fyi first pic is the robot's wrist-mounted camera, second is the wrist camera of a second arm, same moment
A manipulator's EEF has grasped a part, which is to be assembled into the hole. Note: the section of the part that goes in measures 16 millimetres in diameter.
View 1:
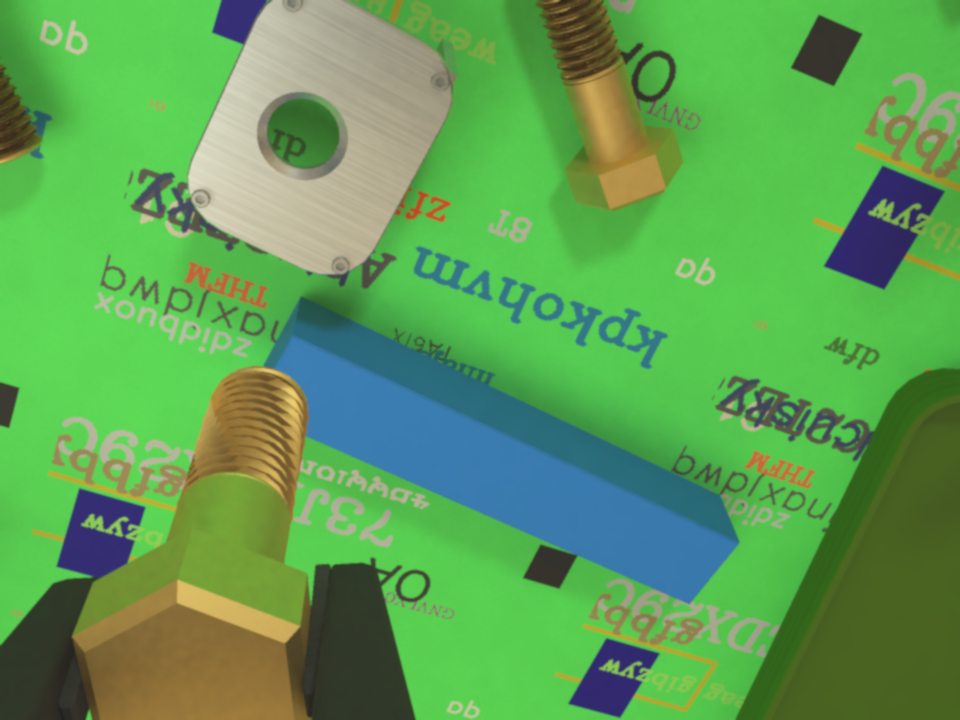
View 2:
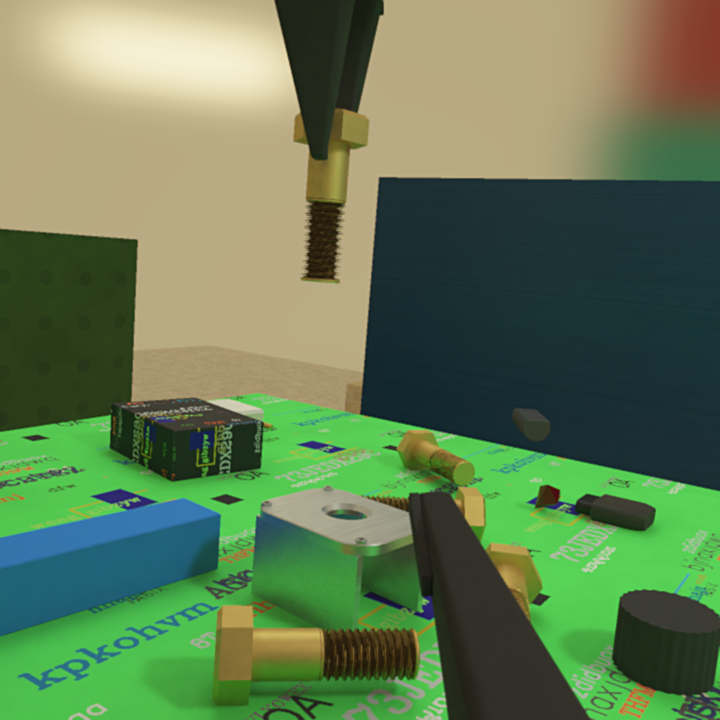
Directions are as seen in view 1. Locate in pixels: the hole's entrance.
(302, 136)

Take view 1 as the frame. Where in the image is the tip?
(260, 406)

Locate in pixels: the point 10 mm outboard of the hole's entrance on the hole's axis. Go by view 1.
(298, 150)

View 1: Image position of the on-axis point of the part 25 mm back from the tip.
(239, 496)

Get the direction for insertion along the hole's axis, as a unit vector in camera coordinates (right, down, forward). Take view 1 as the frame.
[-0.05, -0.47, 0.88]

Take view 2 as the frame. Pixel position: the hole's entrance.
(347, 511)

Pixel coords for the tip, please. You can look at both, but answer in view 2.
(320, 281)

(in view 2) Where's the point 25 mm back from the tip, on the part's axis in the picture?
(324, 215)

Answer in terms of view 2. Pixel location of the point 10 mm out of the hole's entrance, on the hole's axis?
(348, 486)

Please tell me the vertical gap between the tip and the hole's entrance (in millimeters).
89.3

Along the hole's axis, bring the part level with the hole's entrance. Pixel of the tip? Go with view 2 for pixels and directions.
(304, 504)

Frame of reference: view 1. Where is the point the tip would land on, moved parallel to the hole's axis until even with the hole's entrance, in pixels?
(307, 211)

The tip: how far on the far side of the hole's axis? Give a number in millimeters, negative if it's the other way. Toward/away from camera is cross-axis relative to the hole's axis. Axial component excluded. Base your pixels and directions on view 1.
16.8

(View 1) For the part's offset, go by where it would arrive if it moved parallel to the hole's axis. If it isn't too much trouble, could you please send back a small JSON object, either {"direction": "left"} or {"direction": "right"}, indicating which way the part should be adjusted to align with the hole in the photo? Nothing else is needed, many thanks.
{"direction": "left"}

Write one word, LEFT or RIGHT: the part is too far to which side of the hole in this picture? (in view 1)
RIGHT

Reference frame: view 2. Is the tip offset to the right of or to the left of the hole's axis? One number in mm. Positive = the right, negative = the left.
-17.1
